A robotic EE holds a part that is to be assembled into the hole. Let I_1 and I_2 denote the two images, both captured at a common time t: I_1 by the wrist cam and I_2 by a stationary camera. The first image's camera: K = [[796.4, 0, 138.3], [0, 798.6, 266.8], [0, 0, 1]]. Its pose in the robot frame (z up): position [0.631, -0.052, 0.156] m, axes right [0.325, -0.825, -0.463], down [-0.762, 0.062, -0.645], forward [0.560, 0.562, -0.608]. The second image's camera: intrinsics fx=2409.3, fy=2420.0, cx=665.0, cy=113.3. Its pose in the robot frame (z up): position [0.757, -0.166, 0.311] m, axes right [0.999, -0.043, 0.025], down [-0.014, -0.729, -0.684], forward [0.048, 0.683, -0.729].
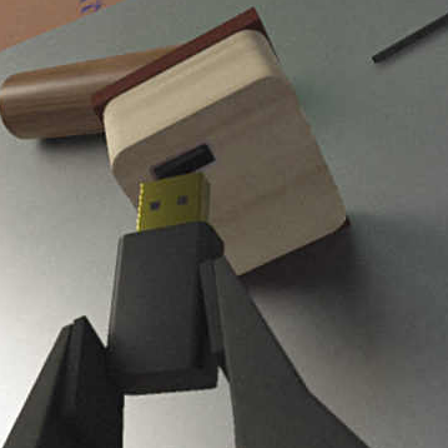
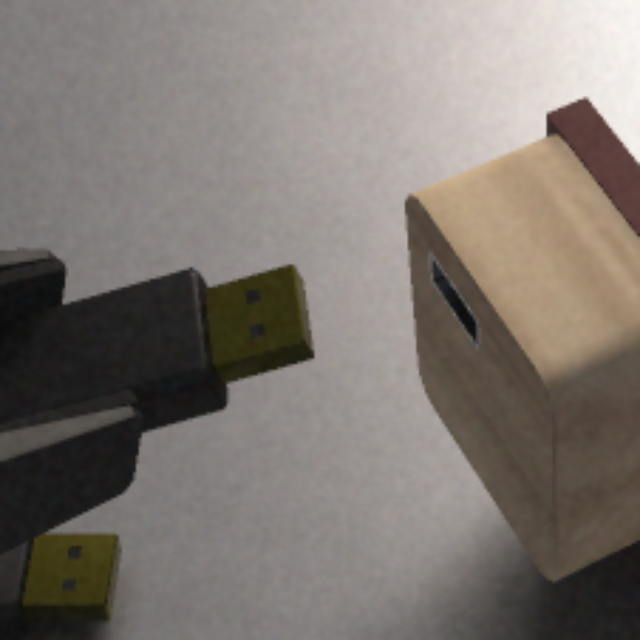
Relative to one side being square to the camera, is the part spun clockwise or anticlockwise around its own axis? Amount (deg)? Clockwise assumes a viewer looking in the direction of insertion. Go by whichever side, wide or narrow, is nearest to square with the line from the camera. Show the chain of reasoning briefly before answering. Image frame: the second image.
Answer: Across its leading end, its midline runs from (299, 271) to (310, 350)
Square to the camera, that would run from (291, 264) to (317, 357)
So it's rolled about 36° anticlockwise
Answer: anticlockwise, 36 deg
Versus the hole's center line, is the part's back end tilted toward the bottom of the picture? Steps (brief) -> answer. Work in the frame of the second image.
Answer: Leading end at (304, 310)
30 mm back along its center line: (74, 376)
If it were straight, that would be at (77, 408)
The difference has a component of 32.1 px toward the top of the picture
At about 8.18 px/mm, that's 32.1 / 8.18 = 3.9 mm
Its back end leans asin(3.9 / 30) = 7° that way, so its leading end points toward the bottom of the picture
Answer: no
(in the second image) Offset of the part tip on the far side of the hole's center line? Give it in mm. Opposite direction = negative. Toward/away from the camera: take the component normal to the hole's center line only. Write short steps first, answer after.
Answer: The second image: leading end at (304, 310), hole at (454, 300)
The first image: leading end at (175, 183), hole at (184, 165)
Let g be the gap along the axis, d the offset away from the second image's camera, and s the offset downward in the second image
s ≈ -6.5 mm
In the second image it looks 17.6 mm out along the axis: 0.96 g + 0.26 d = 17.6
In the first image it looks 2.8 mm out along the axis: 0.56 g + 0.76 d + 0.34 s = 2.8
Solving: g = 20.7 mm, d = -8.6 mm
Answer: -8.6
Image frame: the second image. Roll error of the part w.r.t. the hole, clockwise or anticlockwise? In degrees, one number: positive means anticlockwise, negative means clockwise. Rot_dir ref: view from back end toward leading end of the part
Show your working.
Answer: Across its leading end, its midline runs from (299, 271) to (310, 350)
Matched to the hole, that would run from (299, 272) to (309, 349)
So it's rolled about 2° clockwise
Answer: -2
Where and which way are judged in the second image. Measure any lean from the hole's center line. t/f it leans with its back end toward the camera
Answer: false
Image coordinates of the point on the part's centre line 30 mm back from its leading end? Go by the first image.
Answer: (164, 333)
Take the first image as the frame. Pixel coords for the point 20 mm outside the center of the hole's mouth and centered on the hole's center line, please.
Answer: (200, 221)
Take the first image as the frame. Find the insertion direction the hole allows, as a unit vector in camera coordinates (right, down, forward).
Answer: [-0.11, -0.64, 0.76]
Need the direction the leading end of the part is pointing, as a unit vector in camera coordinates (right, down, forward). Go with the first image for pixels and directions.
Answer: [0.09, -0.87, 0.49]
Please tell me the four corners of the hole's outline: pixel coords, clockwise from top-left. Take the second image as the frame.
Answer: (431, 255), (476, 321), (477, 346), (433, 280)
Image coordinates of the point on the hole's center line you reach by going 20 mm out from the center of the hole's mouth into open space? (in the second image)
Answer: (315, 361)
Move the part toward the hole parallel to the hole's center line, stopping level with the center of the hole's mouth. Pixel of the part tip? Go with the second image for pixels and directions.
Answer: (451, 247)
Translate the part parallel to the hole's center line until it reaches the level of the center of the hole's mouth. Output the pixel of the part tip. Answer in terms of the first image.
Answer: (161, 126)
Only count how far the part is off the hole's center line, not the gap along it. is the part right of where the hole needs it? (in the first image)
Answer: no
